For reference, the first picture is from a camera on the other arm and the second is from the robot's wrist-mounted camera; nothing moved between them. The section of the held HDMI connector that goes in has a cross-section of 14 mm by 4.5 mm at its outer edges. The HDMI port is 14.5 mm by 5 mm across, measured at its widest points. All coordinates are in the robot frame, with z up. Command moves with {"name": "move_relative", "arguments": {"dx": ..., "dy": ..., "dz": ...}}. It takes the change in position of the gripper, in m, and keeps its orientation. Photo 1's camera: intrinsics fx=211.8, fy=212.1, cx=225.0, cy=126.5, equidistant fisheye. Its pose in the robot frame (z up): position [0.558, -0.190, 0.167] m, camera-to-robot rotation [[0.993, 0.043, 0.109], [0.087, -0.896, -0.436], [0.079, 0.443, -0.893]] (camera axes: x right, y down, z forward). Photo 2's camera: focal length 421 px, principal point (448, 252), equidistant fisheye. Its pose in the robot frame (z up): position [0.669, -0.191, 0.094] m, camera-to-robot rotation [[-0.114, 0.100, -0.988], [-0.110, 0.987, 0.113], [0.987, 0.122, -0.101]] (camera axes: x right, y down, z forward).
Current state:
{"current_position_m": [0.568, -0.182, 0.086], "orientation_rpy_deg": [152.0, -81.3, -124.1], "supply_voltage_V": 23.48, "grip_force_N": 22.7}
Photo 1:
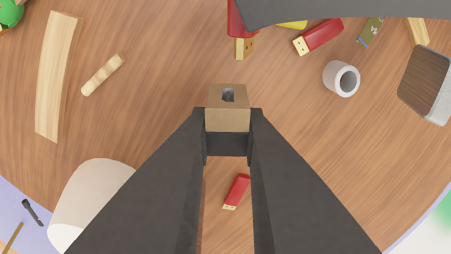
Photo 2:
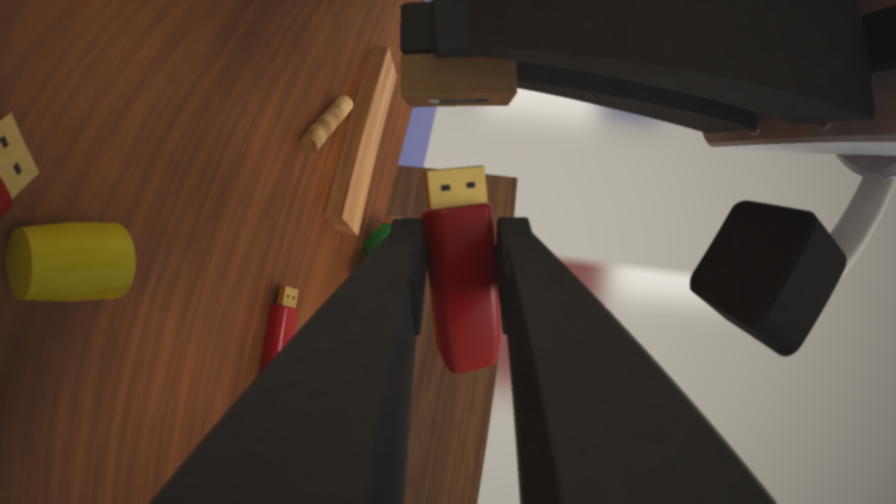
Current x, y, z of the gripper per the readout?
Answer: [0.568, -0.182, 0.086]
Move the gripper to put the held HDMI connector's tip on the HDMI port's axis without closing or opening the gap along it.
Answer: {"name": "move_relative", "arguments": {"dx": -0.006, "dy": -0.001, "dz": 0.001}}
